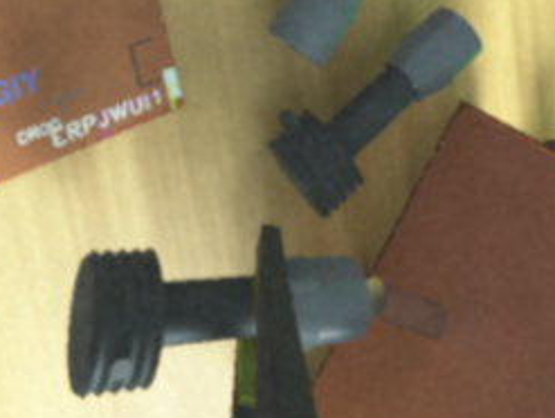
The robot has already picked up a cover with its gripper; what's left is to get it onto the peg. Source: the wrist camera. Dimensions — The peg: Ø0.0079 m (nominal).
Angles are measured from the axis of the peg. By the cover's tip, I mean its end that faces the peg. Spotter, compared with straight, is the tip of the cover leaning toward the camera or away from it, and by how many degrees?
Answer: Toward the camera, 10.9°
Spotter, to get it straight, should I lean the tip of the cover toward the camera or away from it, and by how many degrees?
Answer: Away from the camera, 10.9°
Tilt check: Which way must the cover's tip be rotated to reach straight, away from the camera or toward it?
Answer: The tip must be rotated 10.9° away from the camera.
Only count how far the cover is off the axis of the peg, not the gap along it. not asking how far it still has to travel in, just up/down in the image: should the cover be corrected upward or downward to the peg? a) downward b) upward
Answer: b
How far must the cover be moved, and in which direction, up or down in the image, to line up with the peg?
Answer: 1.5 mm up
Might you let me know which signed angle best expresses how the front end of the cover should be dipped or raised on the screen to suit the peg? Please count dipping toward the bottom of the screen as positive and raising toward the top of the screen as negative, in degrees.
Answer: +18.4°
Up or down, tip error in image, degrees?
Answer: Up 18.4°
